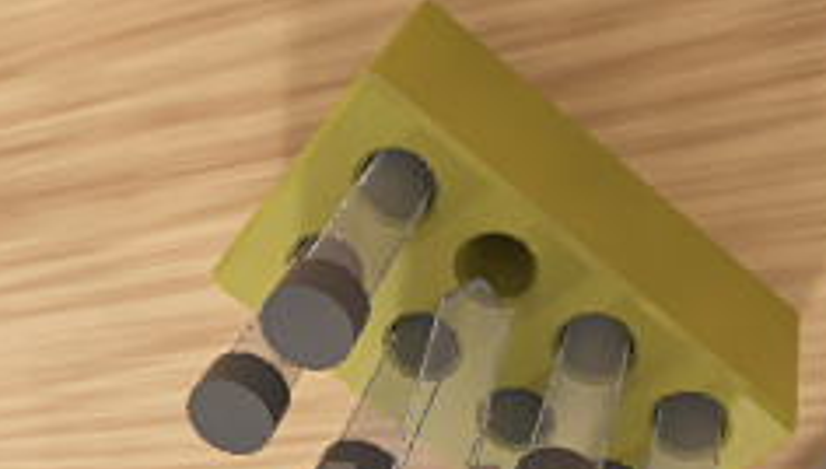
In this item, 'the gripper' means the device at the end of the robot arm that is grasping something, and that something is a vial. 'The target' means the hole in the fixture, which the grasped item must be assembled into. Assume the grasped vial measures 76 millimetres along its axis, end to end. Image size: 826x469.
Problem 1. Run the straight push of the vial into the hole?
No. Tilt the vial's rear end 5.3° left and 2.5° to the far side, pivoting on its tip. Shift the vial 2 mm right and 4 mm to the near side. Then guide it straight in.
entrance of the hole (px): [497, 270]
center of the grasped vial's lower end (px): [479, 286]
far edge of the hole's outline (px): [484, 299]
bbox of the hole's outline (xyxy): [460, 236, 534, 302]
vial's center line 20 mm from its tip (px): [463, 352]
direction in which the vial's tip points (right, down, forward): [0.16, -0.57, 0.80]
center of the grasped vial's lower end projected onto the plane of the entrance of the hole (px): [479, 285]
